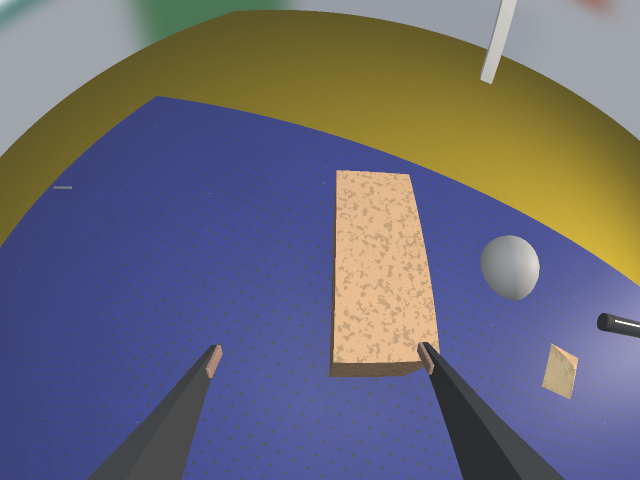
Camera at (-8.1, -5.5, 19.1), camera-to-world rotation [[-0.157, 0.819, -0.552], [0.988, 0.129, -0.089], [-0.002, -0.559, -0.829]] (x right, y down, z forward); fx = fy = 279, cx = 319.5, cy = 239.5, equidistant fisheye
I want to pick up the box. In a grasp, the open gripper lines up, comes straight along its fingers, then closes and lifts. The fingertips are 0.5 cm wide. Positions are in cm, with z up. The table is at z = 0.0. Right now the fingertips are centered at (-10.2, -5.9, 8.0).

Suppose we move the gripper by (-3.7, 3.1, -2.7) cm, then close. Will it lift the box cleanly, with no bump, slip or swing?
Yes

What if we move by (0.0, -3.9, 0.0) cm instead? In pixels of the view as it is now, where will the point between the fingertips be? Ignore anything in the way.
(227, 334)

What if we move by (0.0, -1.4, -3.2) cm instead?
(293, 359)

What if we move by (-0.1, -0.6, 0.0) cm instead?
(306, 348)

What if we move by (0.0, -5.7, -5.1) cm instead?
(225, 349)
